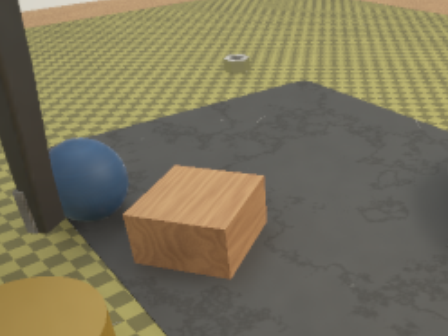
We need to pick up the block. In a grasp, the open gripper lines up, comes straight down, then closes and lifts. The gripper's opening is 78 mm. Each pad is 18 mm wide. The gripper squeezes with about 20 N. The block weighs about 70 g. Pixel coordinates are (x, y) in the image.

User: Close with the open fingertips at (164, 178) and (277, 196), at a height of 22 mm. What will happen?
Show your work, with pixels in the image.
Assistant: Way in: clear.
The fingers overlap it by 10 mm from their tips.
Width at the pads: 59 mm
Once gripped, the pads press on it head-on.
Weight: about 70 g
Center of mass: (201, 218), 28 mm horizontally from the middle of where it's gripped
The pads can hold that.
Answer: It's held firmly, and lifts cleanly.
